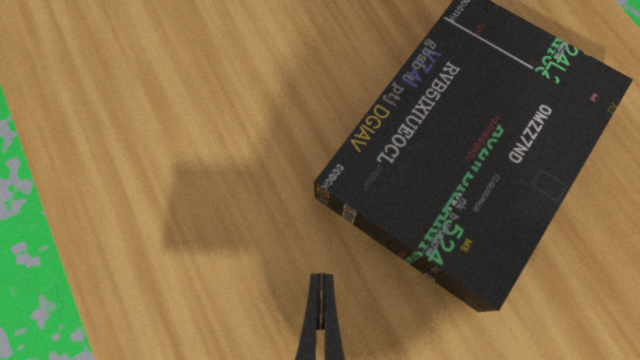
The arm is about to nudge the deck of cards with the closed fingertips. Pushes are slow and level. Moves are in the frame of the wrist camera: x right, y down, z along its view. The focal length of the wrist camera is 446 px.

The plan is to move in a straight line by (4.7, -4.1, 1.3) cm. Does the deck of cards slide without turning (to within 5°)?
Yes.

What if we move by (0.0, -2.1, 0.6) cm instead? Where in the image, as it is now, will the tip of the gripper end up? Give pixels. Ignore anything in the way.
(321, 210)
